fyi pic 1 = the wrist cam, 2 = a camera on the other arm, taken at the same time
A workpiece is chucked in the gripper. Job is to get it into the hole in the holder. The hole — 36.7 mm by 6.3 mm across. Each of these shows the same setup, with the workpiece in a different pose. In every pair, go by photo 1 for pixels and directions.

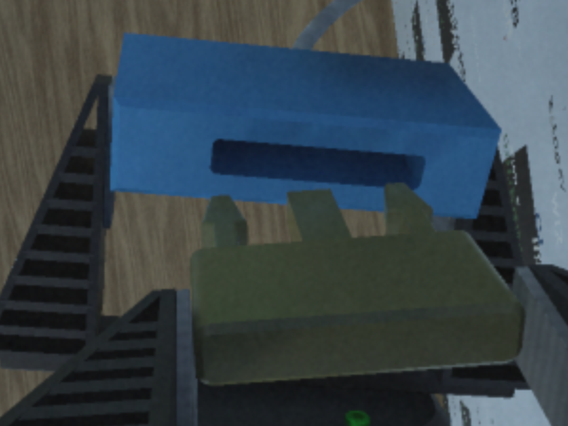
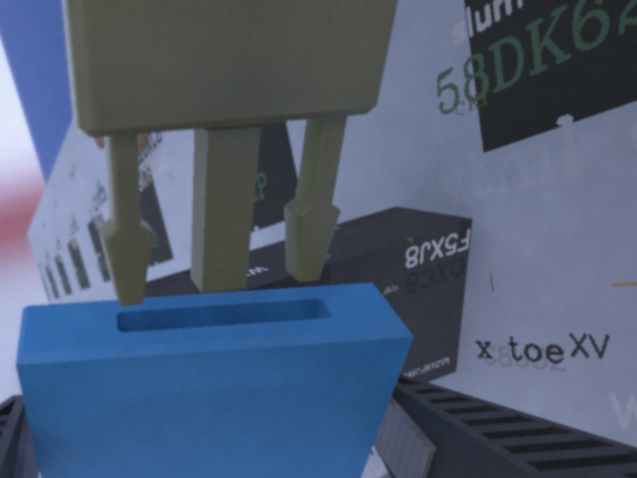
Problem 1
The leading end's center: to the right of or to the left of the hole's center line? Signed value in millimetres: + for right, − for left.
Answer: -3.5
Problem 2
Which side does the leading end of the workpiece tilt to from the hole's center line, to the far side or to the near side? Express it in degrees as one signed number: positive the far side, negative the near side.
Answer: +4.6
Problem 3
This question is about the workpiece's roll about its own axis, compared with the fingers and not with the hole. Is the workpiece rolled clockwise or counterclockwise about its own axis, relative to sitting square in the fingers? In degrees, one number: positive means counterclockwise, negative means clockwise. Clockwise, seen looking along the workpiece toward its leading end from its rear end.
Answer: 0.0
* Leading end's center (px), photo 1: (308, 205)

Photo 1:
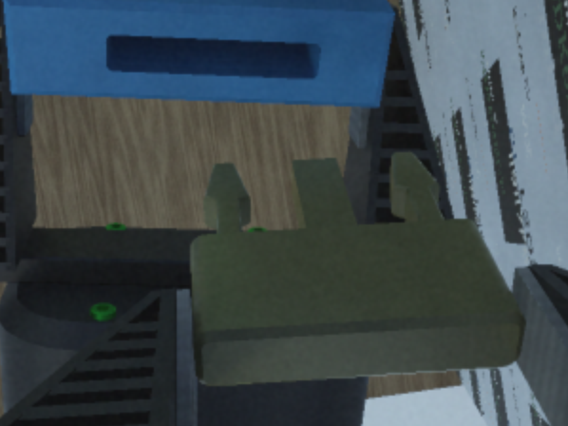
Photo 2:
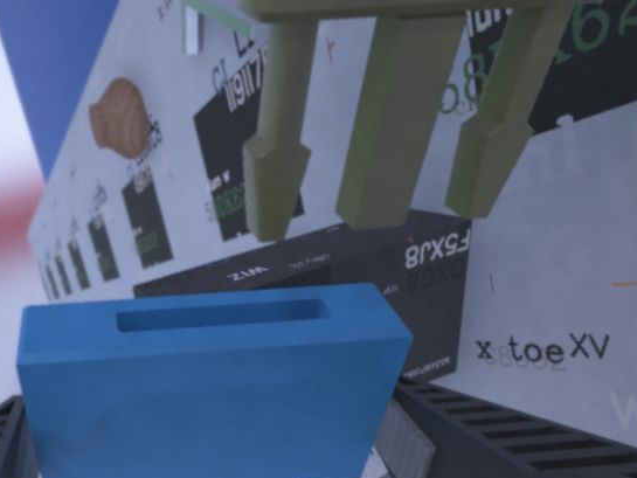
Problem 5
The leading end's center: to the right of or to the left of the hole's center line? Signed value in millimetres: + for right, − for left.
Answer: +12.8
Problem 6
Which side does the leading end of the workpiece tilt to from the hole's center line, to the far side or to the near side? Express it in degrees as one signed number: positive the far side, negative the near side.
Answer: 0.0
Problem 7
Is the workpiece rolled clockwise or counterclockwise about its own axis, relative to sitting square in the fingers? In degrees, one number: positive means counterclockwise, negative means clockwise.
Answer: 0.0
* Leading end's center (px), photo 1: (313, 173)

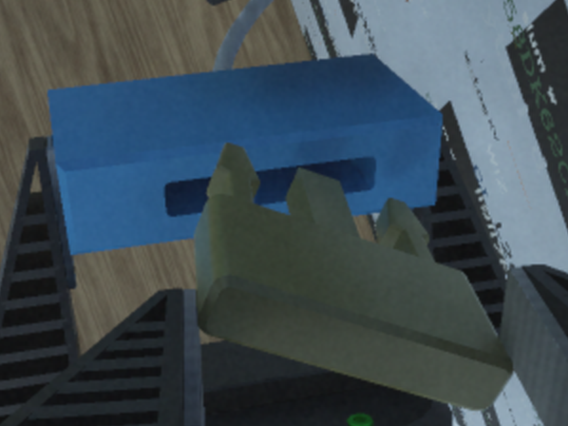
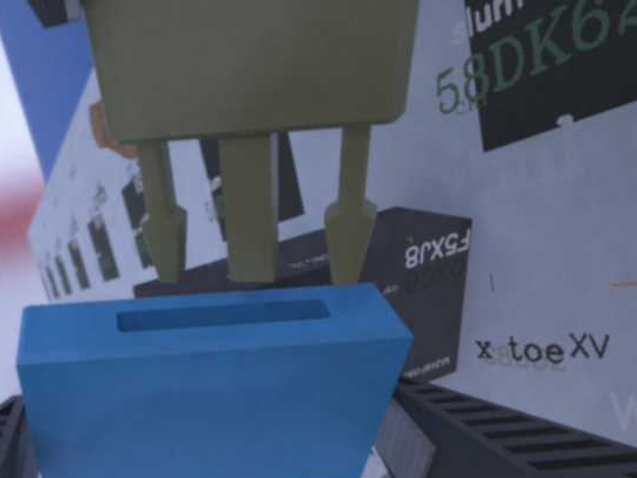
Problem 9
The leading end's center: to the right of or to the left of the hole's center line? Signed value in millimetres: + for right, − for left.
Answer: +5.1
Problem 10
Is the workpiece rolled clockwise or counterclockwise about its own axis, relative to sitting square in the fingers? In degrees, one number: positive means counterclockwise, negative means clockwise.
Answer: -23.4
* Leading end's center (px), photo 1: (312, 188)
